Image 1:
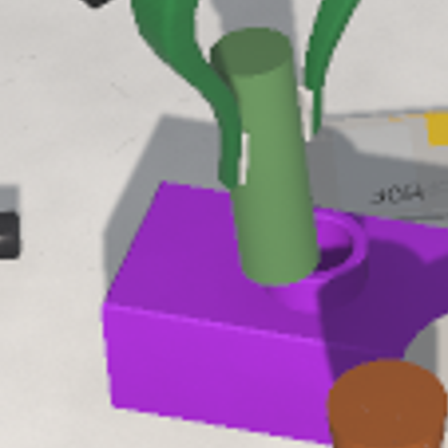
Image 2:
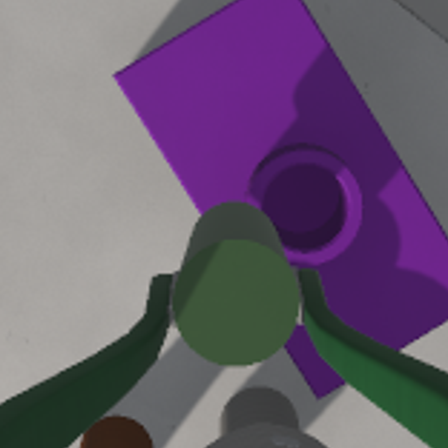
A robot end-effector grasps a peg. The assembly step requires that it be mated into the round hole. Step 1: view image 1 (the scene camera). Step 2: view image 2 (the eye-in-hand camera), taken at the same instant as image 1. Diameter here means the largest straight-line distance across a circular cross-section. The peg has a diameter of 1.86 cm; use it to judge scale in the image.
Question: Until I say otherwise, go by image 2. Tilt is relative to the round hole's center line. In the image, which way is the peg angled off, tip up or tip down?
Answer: Tip down
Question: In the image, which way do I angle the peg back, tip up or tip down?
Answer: Tip up
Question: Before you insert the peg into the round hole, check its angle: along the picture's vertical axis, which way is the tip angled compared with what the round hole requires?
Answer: Down
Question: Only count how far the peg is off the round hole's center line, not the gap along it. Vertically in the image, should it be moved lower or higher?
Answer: Higher
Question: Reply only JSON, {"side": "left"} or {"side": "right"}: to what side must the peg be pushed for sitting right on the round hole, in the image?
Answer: {"side": "right"}
